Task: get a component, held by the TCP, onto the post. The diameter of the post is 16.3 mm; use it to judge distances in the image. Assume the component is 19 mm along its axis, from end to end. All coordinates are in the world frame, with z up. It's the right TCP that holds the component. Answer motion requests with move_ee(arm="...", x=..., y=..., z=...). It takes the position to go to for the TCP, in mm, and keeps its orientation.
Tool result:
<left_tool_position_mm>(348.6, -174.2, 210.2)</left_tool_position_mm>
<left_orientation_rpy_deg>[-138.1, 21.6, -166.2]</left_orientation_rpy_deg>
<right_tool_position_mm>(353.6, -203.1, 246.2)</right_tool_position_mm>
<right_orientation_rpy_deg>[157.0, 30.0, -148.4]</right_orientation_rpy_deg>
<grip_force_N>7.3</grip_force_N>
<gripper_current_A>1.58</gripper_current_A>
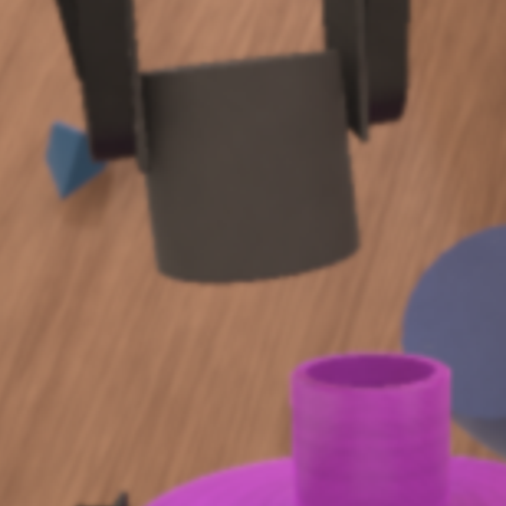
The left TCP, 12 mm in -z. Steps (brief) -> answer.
Now at (348.6, -174.2, 210.2)
Move by (0.0, 0.0, -12.0)
x: 348.6 + 0.0 = 348.6
y: -174.2 + 0.0 = -174.2
z: 210.2 - 12.0 = 198.2
So: move_ee(arm="left", x=348.6, y=-174.2, z=198.2)
